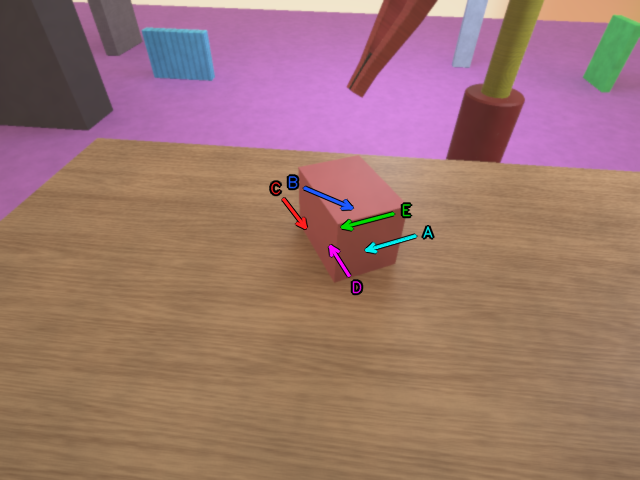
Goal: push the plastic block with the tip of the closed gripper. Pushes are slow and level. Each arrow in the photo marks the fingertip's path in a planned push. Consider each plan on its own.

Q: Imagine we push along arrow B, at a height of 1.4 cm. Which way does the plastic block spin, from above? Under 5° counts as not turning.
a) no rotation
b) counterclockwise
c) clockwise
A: c

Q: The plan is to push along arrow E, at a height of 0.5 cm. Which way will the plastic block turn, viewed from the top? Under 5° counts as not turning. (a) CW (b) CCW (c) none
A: b
